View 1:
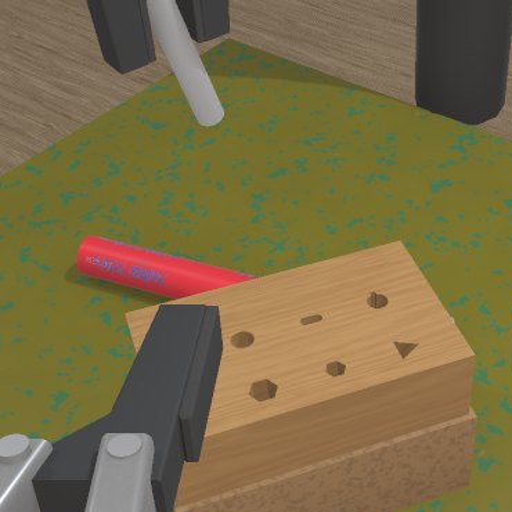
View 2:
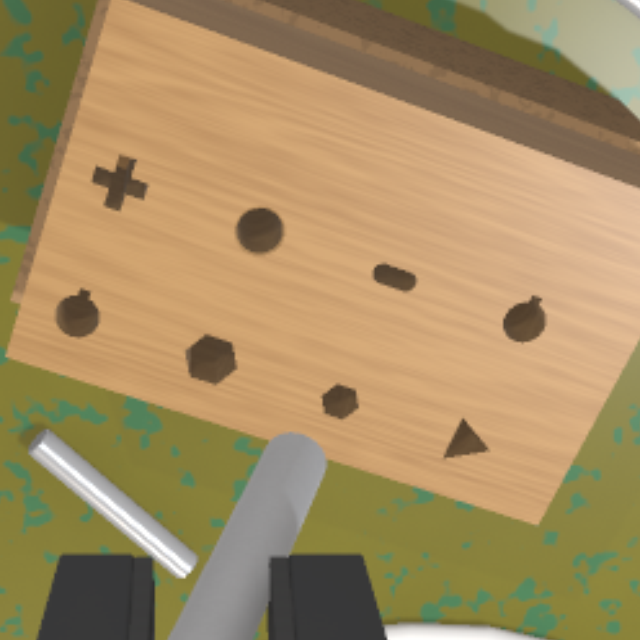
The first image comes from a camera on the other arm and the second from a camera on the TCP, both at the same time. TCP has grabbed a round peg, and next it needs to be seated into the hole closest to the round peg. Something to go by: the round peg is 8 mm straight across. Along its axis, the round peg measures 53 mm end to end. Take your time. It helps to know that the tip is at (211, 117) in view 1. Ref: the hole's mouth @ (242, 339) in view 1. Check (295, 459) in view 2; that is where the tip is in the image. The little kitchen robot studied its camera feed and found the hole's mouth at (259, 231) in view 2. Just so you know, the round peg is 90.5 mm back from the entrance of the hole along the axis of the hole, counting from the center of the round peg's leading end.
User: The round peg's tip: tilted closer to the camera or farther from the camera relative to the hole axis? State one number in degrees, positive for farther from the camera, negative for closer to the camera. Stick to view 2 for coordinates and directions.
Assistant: -0.4
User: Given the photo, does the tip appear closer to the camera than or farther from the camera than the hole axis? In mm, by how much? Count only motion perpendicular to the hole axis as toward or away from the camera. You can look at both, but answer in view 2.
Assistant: 0 mm
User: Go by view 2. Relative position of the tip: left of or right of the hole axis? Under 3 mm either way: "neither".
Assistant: neither
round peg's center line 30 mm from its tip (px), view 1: (173, 34)
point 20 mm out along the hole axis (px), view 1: (235, 298)
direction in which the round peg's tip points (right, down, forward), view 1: [0.19, 0.52, 0.83]
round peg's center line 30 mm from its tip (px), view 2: (234, 589)
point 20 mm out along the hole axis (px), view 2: (263, 269)
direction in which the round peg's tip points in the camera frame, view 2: [0.27, -0.55, 0.79]
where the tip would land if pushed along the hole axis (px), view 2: (268, 229)
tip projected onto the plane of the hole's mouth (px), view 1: (245, 336)
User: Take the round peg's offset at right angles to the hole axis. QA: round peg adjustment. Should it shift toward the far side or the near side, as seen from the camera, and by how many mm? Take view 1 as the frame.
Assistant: Near side, 1 mm
